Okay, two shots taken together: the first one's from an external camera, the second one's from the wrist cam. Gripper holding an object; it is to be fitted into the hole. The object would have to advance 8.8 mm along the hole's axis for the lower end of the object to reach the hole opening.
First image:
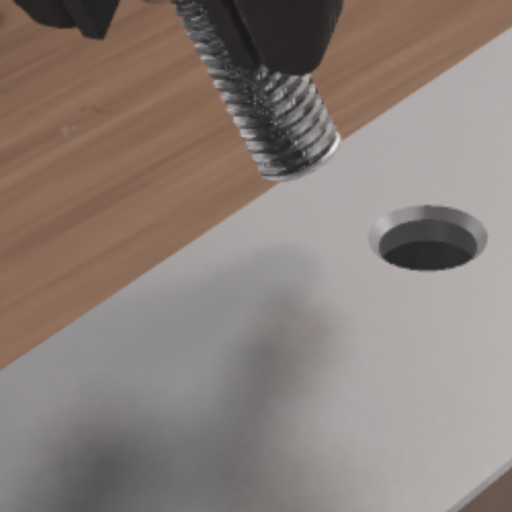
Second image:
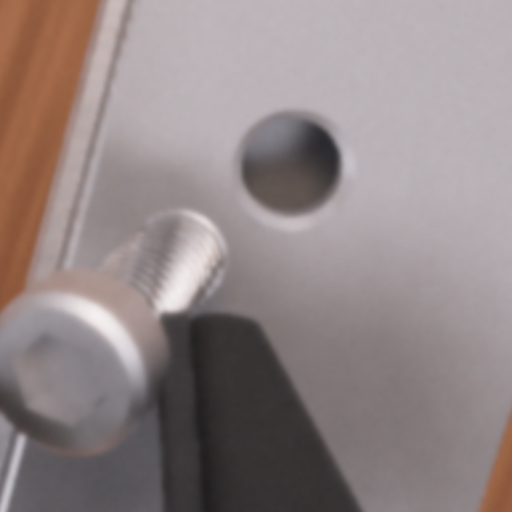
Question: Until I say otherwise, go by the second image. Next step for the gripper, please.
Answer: Tilt the object's tail end 23° right and 6° up in the image, pivoting on its tip. Move the object 10 mm right and 5 mm up in the image. Then guide it straight in.

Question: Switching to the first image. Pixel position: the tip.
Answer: [302, 158]

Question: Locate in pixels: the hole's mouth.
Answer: [427, 237]

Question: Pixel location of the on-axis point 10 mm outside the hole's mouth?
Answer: [429, 141]

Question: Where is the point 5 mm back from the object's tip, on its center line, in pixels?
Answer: [278, 111]

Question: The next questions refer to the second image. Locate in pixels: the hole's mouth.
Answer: [293, 170]

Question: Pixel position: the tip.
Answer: [183, 252]

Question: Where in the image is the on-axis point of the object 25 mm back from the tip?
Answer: [64, 374]

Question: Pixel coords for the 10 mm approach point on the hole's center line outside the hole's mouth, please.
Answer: [308, 197]

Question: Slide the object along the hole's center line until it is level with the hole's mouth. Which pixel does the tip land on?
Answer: [177, 226]

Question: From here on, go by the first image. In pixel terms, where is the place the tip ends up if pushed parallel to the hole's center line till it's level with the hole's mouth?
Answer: [303, 242]

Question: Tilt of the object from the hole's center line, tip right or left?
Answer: Right
